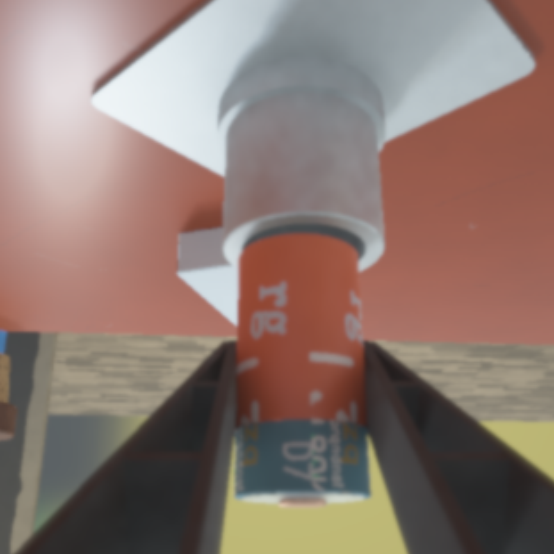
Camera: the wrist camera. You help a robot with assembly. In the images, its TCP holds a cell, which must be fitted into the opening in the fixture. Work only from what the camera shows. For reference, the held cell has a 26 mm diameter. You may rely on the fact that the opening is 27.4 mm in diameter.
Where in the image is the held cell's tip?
[297, 259]

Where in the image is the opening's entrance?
[303, 252]

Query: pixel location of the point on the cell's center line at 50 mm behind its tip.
[302, 499]

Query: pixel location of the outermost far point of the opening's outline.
[303, 276]

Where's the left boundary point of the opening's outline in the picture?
[241, 253]

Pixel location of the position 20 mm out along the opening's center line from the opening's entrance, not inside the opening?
[305, 339]

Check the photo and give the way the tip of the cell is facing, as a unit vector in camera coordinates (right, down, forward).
[0.00, -0.94, 0.35]

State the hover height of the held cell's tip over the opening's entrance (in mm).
2 mm

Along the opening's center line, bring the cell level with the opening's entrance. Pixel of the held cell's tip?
[297, 250]

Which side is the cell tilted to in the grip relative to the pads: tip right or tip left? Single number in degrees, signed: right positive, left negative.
0

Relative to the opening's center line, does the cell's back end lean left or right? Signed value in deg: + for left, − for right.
0

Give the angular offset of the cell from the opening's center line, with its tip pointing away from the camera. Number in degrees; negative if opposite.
0
